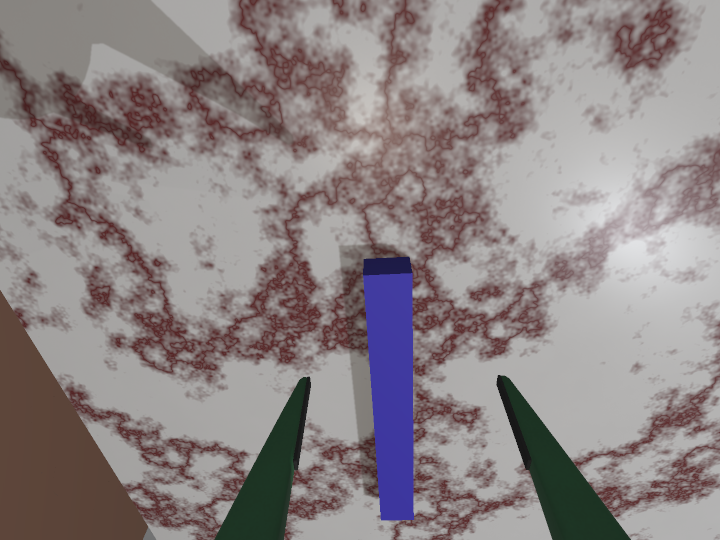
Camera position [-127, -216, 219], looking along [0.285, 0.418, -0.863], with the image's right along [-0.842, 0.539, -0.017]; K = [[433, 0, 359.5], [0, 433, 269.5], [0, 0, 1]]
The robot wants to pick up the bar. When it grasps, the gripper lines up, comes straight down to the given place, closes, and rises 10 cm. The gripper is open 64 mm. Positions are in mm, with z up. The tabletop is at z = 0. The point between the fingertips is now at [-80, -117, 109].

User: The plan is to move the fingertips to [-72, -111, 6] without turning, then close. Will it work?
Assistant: No.

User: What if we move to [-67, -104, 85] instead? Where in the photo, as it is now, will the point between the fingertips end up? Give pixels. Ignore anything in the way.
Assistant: [389, 369]

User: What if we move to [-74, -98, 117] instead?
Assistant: [417, 435]

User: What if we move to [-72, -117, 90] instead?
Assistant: [381, 351]

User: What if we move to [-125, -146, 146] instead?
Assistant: [531, 340]

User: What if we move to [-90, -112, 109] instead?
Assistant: [437, 378]

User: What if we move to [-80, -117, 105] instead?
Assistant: [402, 371]

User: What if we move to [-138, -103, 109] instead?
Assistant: [585, 336]

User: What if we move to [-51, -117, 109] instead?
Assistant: [335, 410]
